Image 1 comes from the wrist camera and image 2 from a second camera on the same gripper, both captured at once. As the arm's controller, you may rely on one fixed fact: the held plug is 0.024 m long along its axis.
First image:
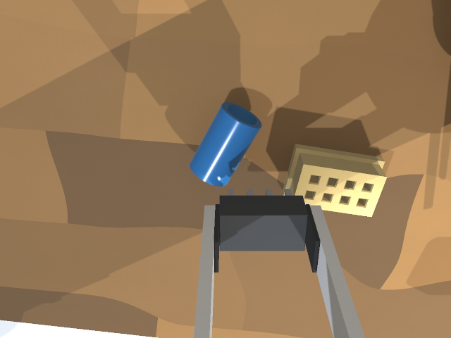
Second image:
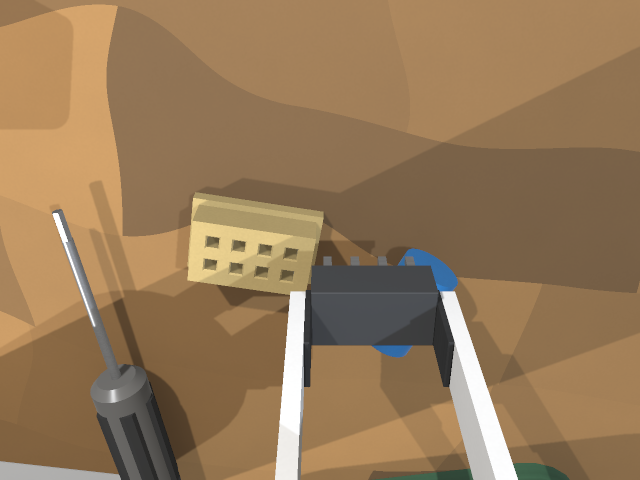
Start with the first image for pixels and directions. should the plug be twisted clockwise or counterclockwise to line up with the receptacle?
clockwise
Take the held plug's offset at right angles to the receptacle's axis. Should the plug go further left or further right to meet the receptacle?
right
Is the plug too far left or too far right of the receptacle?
left
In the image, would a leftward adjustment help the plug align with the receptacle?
No
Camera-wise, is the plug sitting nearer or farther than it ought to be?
nearer
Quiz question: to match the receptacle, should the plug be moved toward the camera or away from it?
Away from it
